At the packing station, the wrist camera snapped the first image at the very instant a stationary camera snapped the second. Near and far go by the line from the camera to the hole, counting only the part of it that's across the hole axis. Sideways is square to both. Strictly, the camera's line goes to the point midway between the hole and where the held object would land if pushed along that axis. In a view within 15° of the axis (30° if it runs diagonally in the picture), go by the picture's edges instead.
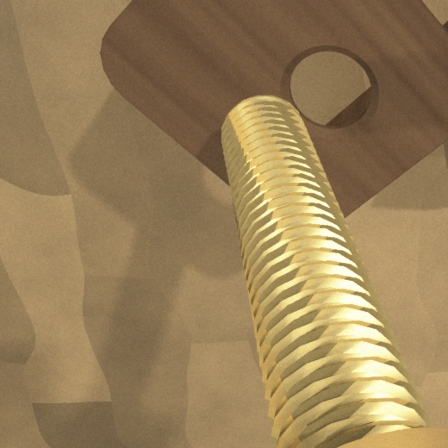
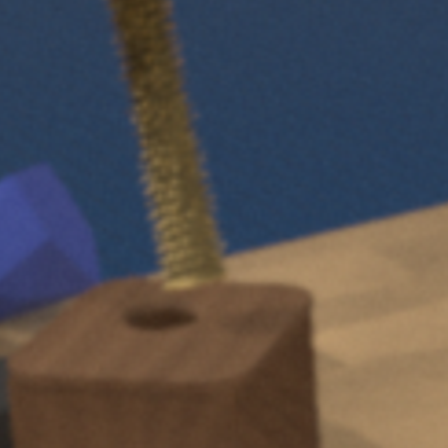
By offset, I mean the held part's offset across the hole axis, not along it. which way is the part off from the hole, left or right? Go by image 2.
right

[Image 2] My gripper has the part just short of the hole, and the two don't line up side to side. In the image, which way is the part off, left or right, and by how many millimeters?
Right, 10.5 mm

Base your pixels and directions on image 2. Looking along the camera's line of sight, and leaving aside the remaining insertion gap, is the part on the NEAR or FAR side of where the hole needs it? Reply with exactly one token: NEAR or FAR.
NEAR

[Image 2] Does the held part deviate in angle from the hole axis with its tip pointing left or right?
right

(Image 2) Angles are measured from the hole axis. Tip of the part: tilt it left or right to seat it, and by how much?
Left by 7°

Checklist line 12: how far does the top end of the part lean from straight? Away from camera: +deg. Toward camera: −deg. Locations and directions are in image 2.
15°

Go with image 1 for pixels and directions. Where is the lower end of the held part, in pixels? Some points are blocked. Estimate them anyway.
[263, 132]

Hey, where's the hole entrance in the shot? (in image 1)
[329, 94]

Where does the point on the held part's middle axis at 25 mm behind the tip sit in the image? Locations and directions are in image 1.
[278, 184]

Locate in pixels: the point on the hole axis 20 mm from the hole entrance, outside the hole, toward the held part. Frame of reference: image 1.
[322, 128]

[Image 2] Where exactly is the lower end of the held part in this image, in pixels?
[197, 283]

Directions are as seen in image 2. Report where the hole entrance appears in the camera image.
[163, 314]

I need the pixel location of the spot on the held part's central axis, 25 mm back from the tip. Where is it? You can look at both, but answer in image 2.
[179, 198]

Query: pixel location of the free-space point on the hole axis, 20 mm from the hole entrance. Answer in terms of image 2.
[157, 250]

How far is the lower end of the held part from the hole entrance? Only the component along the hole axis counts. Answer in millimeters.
12.7 mm

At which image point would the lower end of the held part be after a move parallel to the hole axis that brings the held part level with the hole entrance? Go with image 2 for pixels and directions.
[200, 324]

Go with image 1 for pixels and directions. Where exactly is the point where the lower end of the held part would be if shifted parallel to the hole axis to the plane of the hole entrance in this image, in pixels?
[272, 110]

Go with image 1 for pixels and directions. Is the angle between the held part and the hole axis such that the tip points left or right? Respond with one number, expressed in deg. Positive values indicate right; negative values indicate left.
-16
